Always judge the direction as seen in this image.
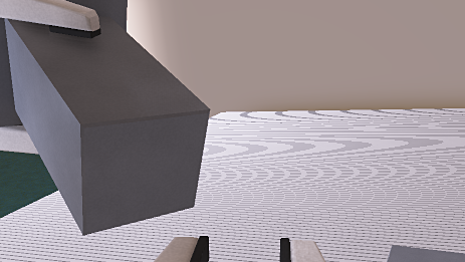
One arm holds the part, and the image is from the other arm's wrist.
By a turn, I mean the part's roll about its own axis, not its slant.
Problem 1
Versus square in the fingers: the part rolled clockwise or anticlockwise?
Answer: clockwise
